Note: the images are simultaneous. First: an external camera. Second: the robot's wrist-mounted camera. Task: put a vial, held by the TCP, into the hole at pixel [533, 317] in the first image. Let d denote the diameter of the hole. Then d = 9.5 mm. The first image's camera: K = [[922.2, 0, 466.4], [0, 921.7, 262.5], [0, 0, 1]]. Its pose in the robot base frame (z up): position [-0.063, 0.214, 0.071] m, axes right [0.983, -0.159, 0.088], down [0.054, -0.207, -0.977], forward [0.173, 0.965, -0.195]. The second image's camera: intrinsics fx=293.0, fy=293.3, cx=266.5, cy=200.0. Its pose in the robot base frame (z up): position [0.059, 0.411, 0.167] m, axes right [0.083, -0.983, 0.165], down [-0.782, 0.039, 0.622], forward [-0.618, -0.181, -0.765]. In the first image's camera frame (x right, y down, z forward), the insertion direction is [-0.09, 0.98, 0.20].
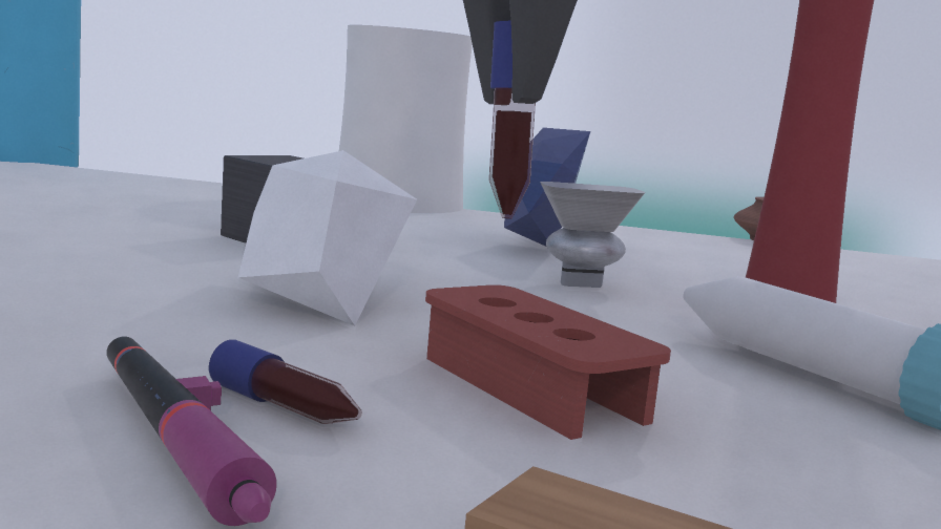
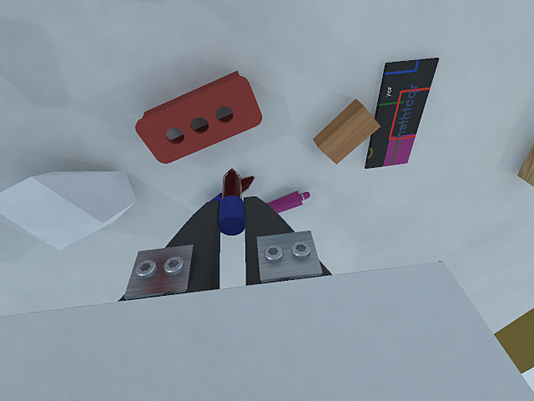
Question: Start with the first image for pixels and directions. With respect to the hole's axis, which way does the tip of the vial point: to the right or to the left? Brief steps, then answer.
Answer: Tip at (507, 218)
20 mm back along its center line: (513, 122)
If it were straight, that would be at (516, 122)
The difference has a component of 3.3 px to the left
At about 4.84 px/mm, that's 3.3 / 4.84 = 0.7 mm
Its rear end leans asin(0.7 / 20) = 2° that way, so its tip points to the right
Answer: right

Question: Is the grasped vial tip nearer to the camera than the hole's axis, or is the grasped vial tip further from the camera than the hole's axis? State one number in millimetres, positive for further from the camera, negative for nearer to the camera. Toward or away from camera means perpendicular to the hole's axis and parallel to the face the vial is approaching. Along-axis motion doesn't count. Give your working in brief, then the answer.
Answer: The first image: tip at (507, 218), hole at (533, 317)
The second image: tip at (232, 170), hole at (199, 125)
Let g be the gap along the axis, d the offset away from the first image's camera, and s the offset to the right in the first image
s ≈ -8.1 mm
In the first image it looks 20.1 mm out along the axis: 0.97 g + 0.25 d = 20.1
In the second image it looks 16.2 mm across the axis (right is positive): -0.99 d + 0.16 s = 16.2
Solving: g = 25.3 mm, d = -17.7 mm
Answer: -17.7
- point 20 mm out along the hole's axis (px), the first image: (542, 233)
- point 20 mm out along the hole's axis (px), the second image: (199, 143)
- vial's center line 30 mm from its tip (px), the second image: (232, 210)
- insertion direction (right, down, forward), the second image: [-0.17, -0.62, 0.77]
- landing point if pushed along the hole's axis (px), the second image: (228, 145)
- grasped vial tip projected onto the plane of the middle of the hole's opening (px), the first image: (495, 333)

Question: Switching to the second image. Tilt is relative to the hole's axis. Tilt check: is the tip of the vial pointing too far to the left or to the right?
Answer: right
